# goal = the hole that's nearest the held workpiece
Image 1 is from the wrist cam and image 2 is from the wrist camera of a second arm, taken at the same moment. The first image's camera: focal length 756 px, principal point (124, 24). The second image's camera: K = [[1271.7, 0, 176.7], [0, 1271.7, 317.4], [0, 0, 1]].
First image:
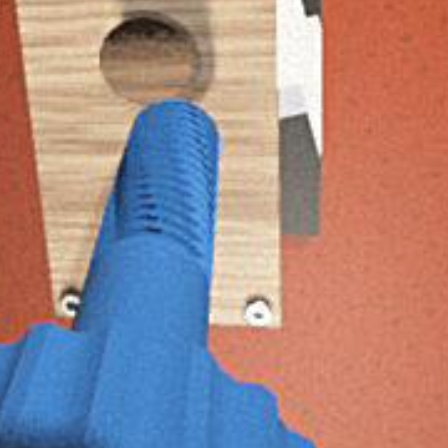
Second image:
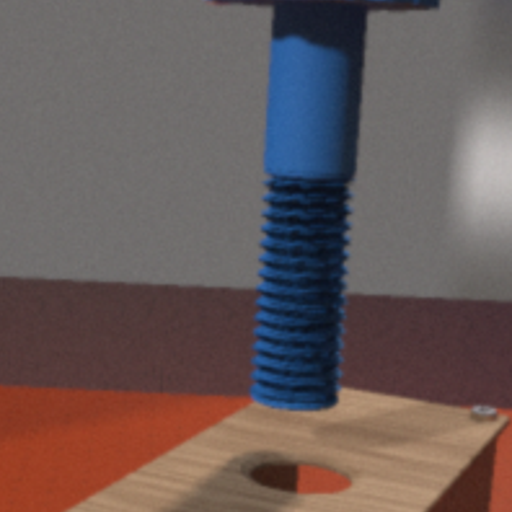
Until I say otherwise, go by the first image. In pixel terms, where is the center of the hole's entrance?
(144, 63)
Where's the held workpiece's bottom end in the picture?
(174, 138)
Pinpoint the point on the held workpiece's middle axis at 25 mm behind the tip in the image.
(163, 203)
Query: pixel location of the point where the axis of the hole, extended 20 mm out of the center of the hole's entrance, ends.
(131, 101)
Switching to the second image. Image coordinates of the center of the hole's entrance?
(301, 472)
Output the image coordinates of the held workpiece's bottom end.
(294, 400)
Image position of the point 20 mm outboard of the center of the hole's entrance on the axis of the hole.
(308, 379)
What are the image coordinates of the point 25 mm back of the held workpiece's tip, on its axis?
(302, 286)
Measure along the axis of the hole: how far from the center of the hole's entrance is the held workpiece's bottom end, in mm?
11.5 mm
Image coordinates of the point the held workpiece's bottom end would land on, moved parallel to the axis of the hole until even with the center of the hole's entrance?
(290, 450)
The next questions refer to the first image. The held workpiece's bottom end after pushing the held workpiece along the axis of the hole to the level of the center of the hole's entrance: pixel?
(179, 115)
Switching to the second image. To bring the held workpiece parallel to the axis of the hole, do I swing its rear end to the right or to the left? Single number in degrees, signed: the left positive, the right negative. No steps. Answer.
-0.5
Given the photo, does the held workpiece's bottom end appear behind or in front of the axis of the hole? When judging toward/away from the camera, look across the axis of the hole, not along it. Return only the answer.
behind
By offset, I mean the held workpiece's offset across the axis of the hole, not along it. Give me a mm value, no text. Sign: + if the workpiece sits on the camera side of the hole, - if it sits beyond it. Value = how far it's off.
-14.4
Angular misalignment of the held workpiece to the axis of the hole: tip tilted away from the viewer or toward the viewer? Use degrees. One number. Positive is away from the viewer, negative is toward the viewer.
-1.0
